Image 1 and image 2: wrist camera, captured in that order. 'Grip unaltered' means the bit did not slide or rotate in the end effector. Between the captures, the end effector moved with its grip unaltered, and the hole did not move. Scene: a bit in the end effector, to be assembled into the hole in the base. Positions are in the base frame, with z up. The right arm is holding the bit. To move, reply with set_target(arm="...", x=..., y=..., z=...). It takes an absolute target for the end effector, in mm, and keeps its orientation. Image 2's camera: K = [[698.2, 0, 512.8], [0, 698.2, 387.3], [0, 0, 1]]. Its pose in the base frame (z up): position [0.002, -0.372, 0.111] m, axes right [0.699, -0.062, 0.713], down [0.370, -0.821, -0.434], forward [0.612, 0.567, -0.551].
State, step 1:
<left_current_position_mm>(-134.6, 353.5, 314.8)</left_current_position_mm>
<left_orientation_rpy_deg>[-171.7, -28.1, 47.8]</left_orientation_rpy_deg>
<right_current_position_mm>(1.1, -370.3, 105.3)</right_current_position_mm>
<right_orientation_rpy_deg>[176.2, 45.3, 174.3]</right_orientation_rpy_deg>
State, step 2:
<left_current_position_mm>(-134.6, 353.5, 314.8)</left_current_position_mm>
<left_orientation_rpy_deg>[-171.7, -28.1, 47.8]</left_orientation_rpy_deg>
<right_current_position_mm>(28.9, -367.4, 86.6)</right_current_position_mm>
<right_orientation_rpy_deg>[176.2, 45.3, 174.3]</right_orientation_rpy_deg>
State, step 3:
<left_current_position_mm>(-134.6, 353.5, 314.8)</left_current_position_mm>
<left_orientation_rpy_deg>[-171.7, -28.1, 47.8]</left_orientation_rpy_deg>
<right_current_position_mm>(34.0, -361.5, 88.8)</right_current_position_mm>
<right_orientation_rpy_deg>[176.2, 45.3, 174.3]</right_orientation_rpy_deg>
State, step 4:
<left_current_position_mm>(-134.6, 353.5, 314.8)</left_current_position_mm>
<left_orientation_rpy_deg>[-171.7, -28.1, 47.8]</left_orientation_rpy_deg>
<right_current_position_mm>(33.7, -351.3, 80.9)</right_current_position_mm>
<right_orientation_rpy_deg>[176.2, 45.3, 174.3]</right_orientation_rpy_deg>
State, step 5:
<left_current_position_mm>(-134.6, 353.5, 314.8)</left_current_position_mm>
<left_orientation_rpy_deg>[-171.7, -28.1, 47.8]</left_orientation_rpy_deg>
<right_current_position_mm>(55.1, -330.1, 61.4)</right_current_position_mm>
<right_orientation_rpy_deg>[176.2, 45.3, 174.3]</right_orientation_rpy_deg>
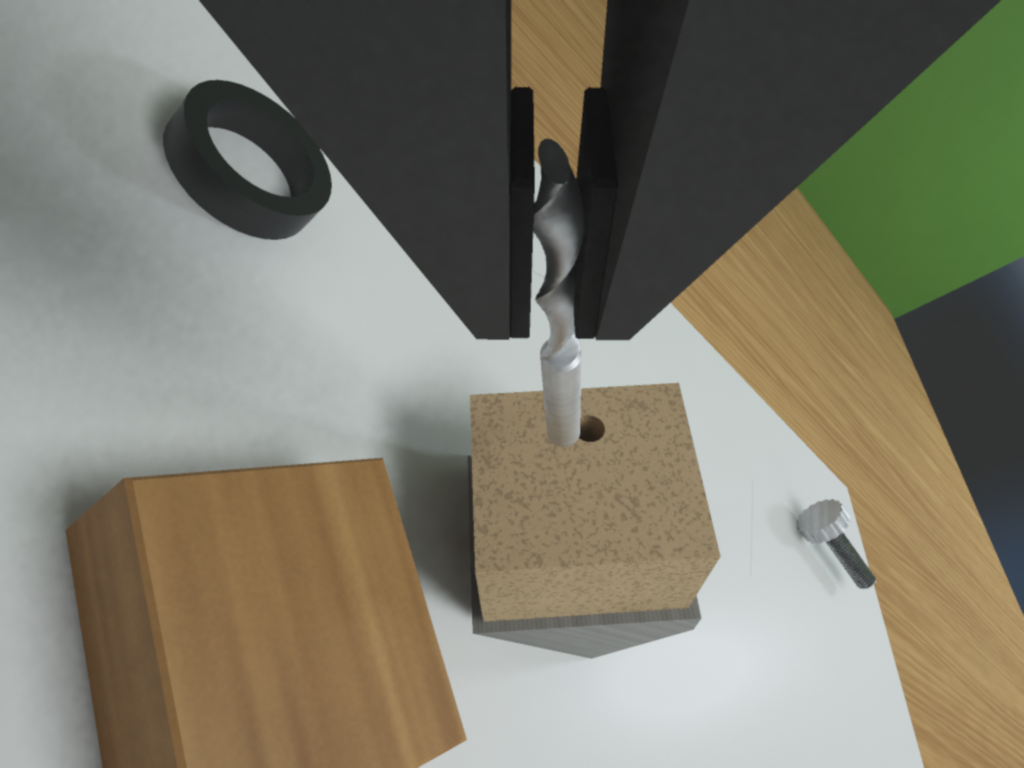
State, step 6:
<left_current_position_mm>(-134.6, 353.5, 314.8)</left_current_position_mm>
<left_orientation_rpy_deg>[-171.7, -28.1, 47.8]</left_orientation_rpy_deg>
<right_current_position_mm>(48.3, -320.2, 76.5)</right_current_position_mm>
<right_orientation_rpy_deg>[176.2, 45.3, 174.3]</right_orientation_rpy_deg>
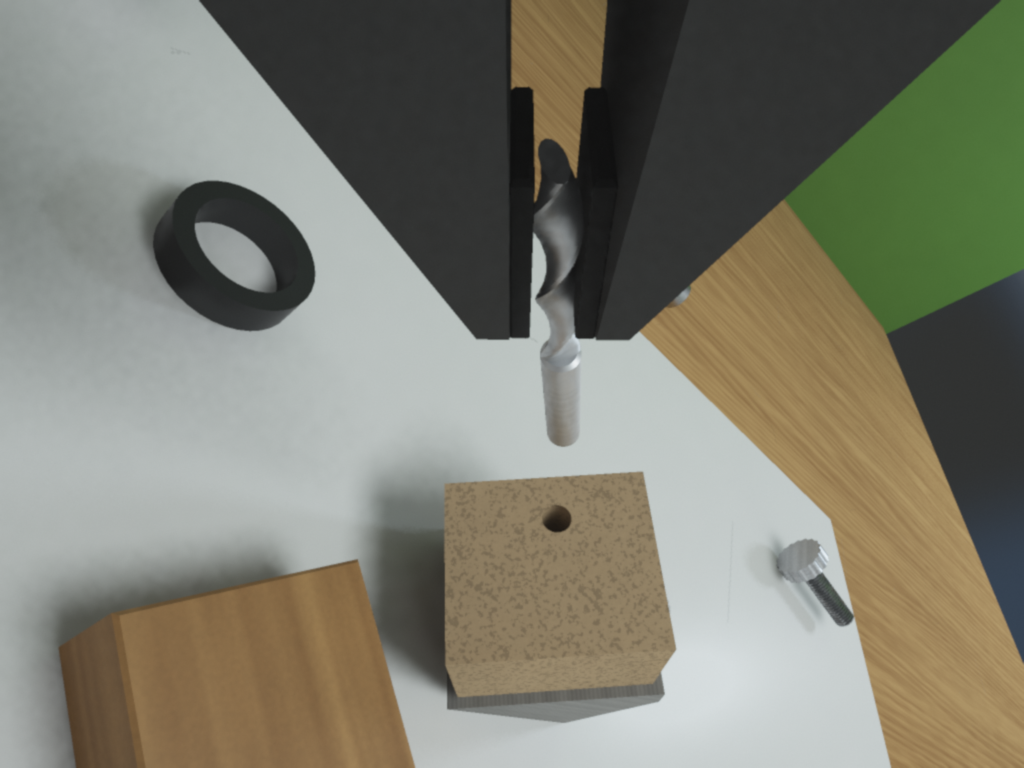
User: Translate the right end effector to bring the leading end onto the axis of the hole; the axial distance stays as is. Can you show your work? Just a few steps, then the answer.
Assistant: Now at (48.3, -320.2, 76.5)
Move by (-0.1, -2.3, -0.2)
x: 48.3 - 0.1 = 48.2
y: -320.2 - 2.3 = -322.5
z: 76.5 - 0.2 = 76.3
So: set_target(arm="right", x=48.2, y=-322.5, z=76.3)

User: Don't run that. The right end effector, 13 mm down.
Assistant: set_target(arm="right", x=48.3, y=-320.2, z=63.5)
